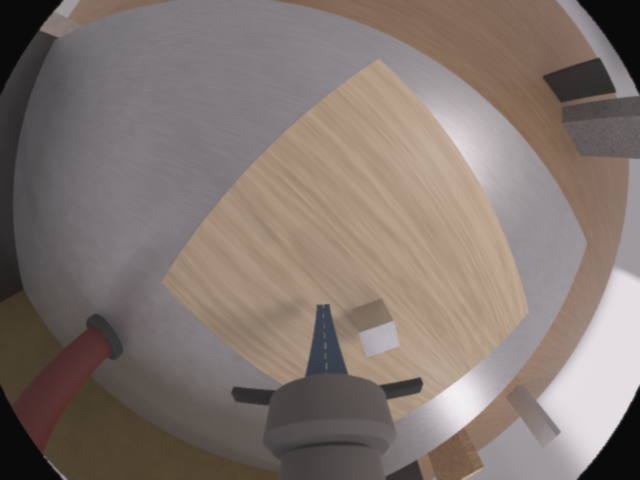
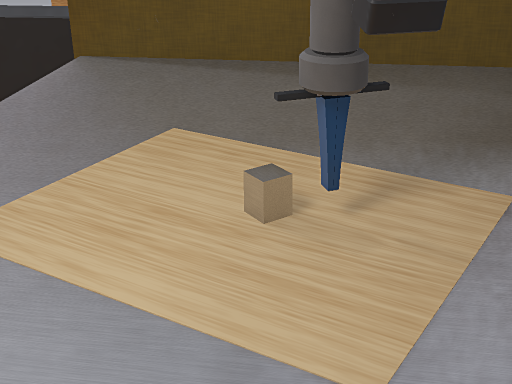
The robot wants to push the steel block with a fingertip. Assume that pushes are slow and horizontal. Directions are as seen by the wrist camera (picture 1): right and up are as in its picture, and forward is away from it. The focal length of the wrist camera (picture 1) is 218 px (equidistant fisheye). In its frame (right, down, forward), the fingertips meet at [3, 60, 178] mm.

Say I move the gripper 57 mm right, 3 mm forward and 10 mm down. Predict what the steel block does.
It slides, and turns clockwise by about 20° (seen from above).

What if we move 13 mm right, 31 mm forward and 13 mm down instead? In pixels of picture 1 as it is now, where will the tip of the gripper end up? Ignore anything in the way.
[336, 313]

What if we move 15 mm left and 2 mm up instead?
[305, 309]
